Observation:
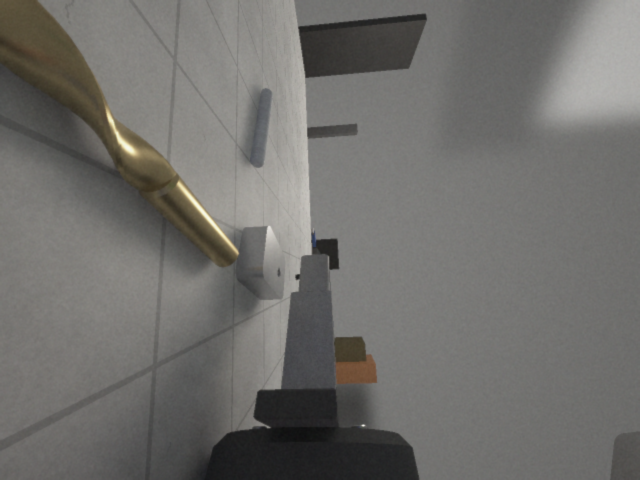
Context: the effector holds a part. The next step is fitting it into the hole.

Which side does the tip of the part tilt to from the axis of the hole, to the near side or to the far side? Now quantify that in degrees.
Hard to tell from this view: probably between 25° to the near side and 11° to the far side. I'd look again from closer, or from another side.

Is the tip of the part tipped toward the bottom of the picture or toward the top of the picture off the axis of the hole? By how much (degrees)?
Unclear from this view: somewhere between 4° up and 32° down. I'd look again from closer, or from another side.

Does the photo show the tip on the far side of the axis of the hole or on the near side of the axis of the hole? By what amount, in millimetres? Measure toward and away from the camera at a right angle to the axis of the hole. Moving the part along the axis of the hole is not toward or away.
Unclear from this view: somewhere between 0 mm and 11 mm to the far side. I'd look again from closer, or from another side.
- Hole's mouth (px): (279, 273)
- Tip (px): (295, 277)
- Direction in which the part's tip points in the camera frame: [-0.99, 0.16, -0.01]
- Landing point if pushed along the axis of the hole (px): (280, 278)
